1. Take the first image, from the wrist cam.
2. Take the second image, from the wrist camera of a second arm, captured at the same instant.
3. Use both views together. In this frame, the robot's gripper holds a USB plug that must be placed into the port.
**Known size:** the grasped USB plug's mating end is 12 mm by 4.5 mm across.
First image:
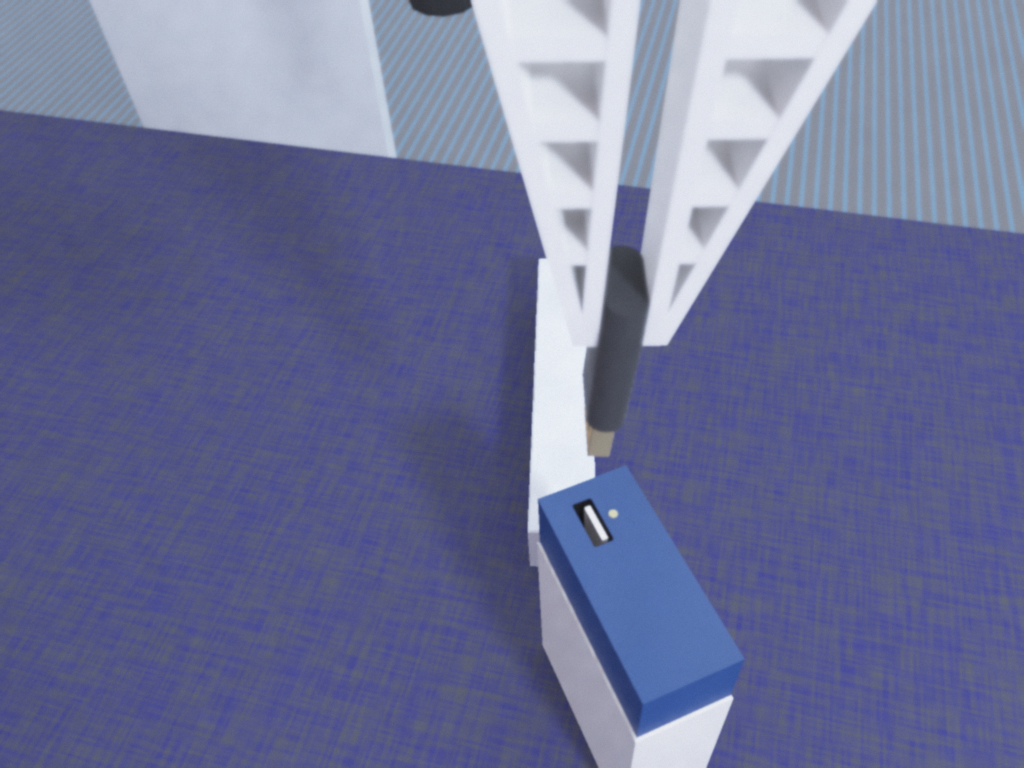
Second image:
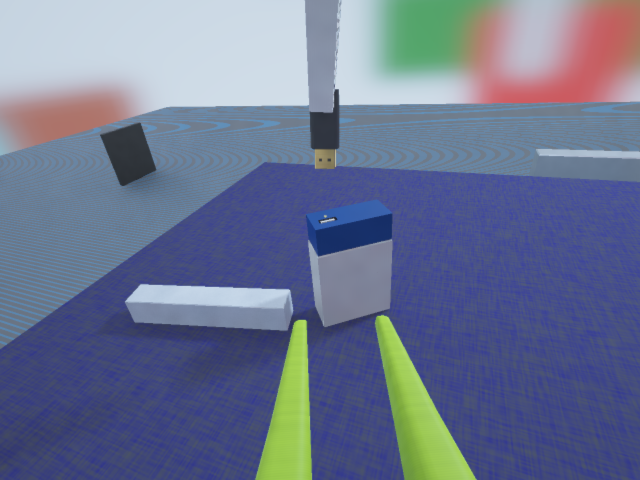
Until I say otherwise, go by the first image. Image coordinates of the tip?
(596, 432)

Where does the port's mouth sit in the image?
(592, 522)

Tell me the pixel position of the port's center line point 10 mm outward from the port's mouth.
(593, 499)

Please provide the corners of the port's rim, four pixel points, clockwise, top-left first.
(571, 505), (590, 497), (614, 539), (594, 547)

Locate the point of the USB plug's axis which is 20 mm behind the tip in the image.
(607, 371)

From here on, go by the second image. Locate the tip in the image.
(325, 168)

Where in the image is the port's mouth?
(327, 220)

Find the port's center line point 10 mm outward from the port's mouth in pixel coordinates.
(326, 206)

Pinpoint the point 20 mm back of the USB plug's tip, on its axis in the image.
(324, 134)

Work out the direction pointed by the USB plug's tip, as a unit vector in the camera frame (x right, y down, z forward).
[0.02, 0.90, 0.44]

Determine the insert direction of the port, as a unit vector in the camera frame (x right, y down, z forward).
[0.08, 0.86, 0.51]

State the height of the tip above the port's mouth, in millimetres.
36 mm

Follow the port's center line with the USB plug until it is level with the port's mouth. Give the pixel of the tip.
(329, 220)

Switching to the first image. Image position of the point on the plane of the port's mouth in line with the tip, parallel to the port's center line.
(592, 525)

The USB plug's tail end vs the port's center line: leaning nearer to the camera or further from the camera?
nearer

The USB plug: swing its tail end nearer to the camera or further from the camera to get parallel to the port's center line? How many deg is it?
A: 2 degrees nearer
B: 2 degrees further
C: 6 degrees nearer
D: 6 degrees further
B

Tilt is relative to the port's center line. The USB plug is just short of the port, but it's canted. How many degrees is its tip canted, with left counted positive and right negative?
+5°

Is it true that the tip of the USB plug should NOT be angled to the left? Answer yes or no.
yes

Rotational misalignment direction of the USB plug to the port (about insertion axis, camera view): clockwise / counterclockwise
clockwise

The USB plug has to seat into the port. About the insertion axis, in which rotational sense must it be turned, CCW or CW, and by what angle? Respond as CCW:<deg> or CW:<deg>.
CCW:22

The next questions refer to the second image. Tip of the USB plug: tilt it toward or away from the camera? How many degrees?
Away, 4°

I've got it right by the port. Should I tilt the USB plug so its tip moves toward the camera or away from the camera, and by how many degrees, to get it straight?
Tip away from the camera, 4°
